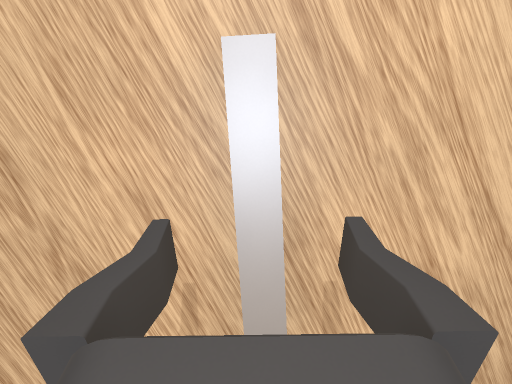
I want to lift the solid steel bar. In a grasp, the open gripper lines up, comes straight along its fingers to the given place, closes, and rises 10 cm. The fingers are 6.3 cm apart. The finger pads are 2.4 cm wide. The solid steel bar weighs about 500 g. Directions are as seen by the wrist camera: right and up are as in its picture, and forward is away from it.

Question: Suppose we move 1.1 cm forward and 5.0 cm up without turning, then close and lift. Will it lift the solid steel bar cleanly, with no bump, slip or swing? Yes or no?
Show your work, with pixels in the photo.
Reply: Open fingertips: (182, 119) and (334, 116)
Their height above the table: 1.7 cm
Way in: clear.
The fingers overlap it by 0.7 cm from their tips.
Width at the pads: 2.0 cm
Once gripped, the pads press on it head-on.
Weight: about 500 g
Center of mass: (258, 212)
The pads can hold that.
Answer: Yes

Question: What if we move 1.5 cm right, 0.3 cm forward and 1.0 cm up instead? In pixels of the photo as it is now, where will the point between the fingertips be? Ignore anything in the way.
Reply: (295, 217)

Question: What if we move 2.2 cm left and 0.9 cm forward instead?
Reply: (204, 240)
